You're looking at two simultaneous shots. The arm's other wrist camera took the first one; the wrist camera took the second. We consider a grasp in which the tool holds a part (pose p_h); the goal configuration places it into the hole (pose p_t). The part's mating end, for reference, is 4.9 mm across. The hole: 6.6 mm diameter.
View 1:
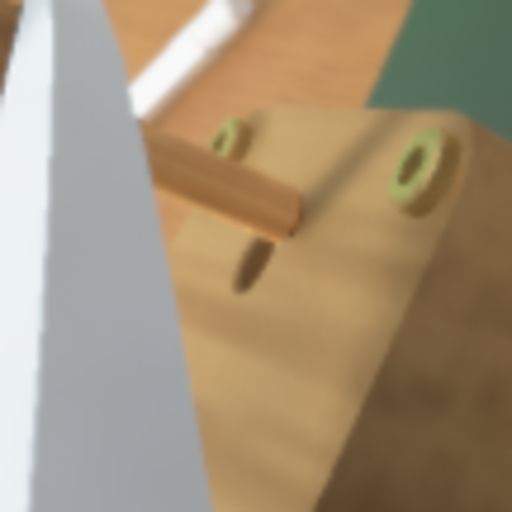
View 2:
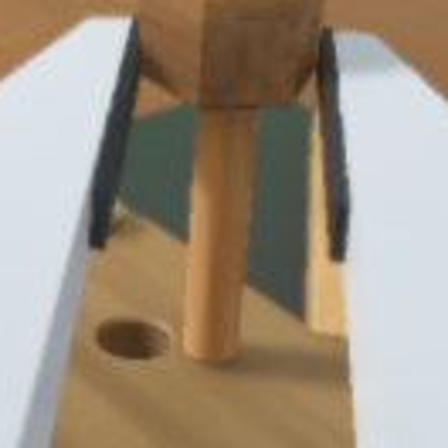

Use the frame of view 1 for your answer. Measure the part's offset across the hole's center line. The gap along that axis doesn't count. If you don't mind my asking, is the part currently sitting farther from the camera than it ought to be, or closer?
closer

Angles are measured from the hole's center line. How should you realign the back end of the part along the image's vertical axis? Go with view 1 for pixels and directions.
Tilt it up

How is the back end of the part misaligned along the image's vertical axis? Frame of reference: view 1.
Tilted down

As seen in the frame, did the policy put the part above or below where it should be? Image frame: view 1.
Above

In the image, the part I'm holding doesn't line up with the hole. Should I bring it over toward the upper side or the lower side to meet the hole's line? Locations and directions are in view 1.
lower

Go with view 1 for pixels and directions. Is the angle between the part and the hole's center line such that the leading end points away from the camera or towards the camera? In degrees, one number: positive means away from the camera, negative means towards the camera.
+3
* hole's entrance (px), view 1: [255, 256]
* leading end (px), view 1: [294, 219]
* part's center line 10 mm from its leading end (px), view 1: [192, 174]
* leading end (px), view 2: [210, 351]
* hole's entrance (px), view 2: [134, 336]
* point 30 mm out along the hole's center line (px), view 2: [170, 12]
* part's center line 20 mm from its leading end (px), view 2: [224, 144]
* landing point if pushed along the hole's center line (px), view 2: [210, 354]
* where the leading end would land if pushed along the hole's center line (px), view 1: [297, 220]
